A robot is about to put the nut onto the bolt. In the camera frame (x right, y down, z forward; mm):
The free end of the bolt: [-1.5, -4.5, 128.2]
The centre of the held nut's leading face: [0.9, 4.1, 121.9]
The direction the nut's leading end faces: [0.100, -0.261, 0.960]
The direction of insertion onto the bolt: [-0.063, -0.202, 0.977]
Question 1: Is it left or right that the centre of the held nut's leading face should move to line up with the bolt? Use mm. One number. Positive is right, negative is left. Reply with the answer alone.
-2.0

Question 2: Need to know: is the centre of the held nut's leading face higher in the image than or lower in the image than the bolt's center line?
Lower

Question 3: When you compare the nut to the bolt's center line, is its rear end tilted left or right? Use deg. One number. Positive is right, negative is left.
-9

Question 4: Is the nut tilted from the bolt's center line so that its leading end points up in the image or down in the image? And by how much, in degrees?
Up, 4°
